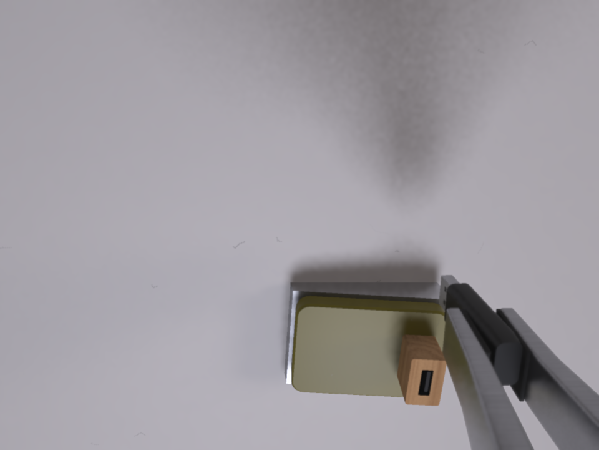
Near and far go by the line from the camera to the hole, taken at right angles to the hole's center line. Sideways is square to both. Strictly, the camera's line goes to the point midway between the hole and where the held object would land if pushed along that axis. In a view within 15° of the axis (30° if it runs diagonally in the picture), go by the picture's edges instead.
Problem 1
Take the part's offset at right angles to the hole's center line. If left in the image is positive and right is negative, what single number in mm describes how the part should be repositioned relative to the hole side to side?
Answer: +22.5 mm

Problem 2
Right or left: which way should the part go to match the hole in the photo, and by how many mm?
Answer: Left, 22.5 mm

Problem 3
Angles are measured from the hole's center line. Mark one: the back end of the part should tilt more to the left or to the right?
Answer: left

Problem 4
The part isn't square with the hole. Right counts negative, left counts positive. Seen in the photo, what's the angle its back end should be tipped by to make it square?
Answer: 5°

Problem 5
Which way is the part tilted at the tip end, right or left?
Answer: Left

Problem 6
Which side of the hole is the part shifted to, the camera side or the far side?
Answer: The camera side, 37.3 mm.

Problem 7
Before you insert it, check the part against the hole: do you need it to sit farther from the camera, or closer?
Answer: Farther

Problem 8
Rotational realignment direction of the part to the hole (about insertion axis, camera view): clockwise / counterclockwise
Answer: clockwise
